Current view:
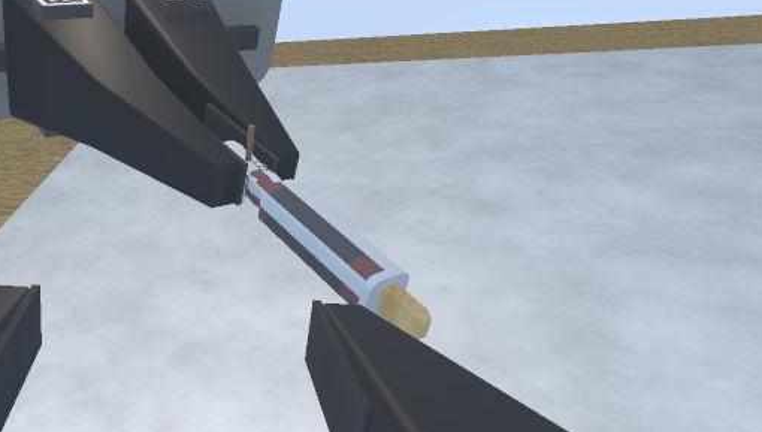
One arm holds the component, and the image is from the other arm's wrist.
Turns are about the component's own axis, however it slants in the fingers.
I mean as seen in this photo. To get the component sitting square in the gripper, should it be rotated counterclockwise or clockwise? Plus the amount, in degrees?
4° clockwise
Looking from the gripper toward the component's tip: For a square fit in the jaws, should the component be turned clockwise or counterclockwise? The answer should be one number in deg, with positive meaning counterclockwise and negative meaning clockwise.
4
